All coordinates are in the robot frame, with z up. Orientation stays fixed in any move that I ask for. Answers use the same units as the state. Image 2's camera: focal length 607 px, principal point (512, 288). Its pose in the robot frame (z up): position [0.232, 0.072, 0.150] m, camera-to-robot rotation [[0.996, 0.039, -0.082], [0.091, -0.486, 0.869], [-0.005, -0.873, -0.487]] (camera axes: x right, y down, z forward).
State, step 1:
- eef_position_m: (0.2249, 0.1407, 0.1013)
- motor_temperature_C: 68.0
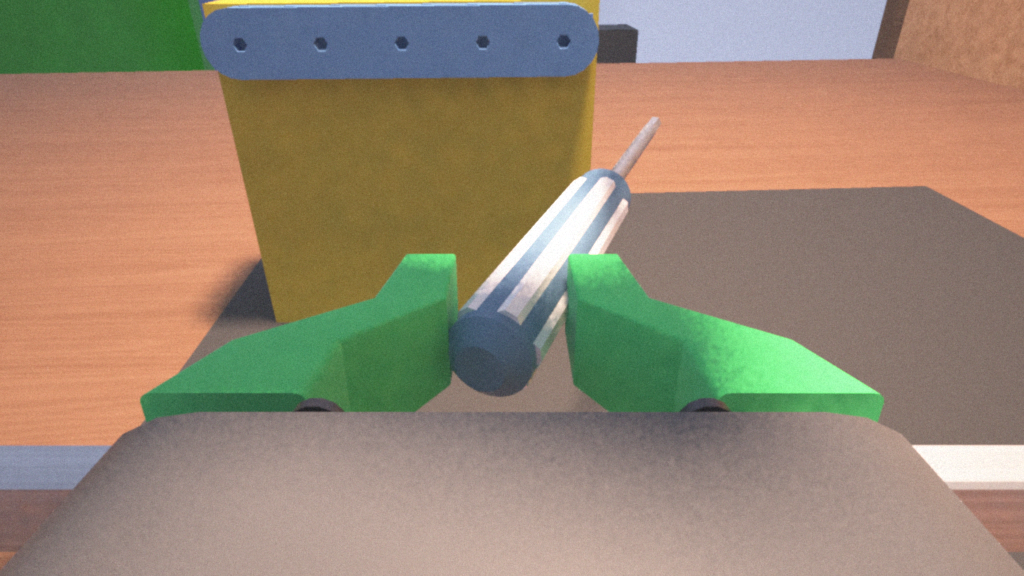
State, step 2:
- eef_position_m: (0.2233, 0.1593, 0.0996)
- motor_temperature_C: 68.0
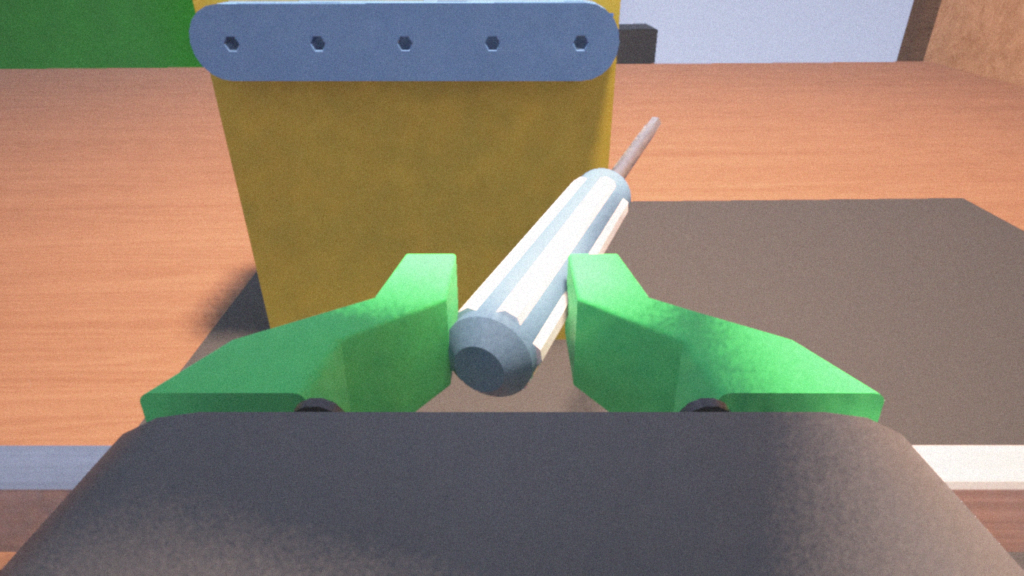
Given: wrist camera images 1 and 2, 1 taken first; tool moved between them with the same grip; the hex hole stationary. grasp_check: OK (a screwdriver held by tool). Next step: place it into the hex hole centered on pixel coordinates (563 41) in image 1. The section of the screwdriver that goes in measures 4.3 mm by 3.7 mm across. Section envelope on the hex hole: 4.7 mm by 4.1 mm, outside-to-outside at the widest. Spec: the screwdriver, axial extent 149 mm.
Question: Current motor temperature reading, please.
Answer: 68.0 C
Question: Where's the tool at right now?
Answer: (0.2233, 0.1593, 0.0996)
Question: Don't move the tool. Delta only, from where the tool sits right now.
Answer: (0.0000, 0.0000, 0.0000)
